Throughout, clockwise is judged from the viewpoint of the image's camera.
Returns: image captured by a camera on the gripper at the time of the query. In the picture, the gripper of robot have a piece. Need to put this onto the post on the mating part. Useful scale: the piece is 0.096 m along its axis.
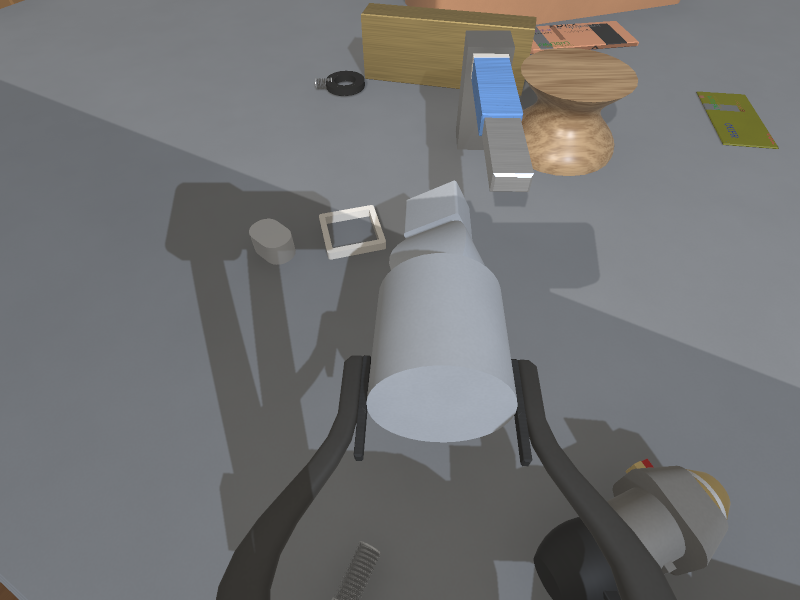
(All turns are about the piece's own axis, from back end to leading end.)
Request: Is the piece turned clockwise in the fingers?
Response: No

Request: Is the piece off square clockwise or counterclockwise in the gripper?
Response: Counterclockwise
